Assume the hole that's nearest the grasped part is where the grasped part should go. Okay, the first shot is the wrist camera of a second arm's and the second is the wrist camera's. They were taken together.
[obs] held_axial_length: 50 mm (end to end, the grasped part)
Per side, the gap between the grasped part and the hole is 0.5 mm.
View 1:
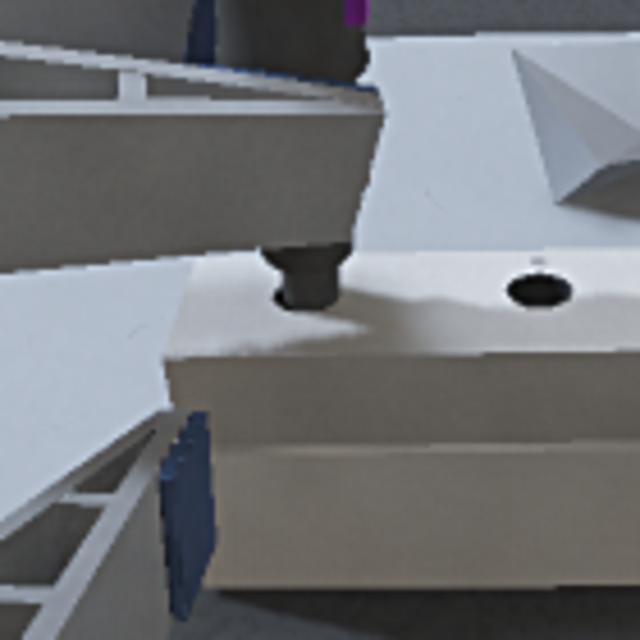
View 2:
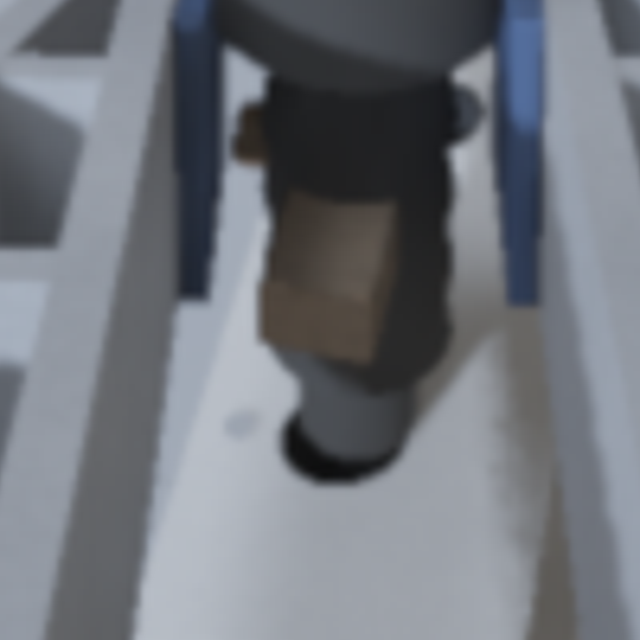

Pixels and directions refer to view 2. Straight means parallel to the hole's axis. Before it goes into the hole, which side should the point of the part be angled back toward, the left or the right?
It should be angled back toward the right.
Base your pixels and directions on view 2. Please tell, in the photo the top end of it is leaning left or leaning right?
right
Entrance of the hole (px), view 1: x=305, y=294
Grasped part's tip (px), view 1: x=312, y=293
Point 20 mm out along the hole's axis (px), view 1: x=291, y=156
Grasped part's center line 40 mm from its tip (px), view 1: x=288, y=20
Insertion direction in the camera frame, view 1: [0.03, 0.83, 0.56]
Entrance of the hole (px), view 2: x=344, y=434
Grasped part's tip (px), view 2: x=358, y=415
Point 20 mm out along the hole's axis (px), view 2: x=291, y=206
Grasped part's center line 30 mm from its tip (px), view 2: x=359, y=54
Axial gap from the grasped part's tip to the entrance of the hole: 1 mm
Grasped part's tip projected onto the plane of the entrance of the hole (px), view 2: x=360, y=422
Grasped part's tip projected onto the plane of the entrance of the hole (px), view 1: x=312, y=298
